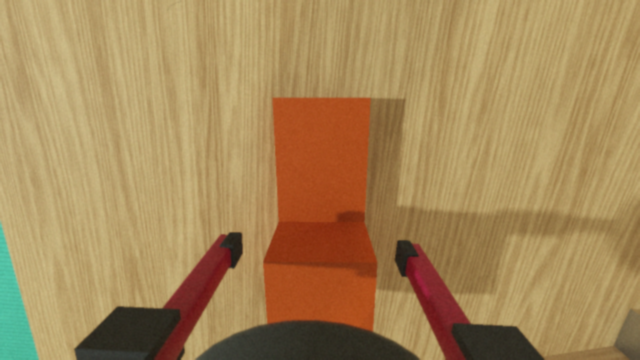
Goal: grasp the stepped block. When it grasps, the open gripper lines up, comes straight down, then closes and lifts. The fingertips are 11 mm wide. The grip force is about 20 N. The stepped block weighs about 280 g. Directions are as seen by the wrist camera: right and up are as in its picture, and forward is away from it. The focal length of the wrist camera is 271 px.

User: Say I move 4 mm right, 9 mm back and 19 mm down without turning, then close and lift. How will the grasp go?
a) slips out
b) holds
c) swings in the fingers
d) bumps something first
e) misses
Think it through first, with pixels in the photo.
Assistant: Open fingertips: (246, 282) and (408, 290)
Their height above the table: 69 mm
Way in: clear.
Between the pads: nothing. They close 4 mm short of it.
Answer: e

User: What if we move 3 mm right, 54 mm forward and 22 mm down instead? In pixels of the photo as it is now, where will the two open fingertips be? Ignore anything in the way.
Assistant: (267, 254) and (379, 260)

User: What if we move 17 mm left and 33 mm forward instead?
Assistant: (231, 231) and (356, 237)

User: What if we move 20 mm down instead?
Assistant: (242, 279) and (395, 286)

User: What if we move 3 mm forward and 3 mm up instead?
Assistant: (244, 235) and (393, 243)

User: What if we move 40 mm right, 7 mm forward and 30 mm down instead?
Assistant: (316, 291) and (461, 299)

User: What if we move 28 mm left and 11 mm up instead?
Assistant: (193, 223) and (345, 230)
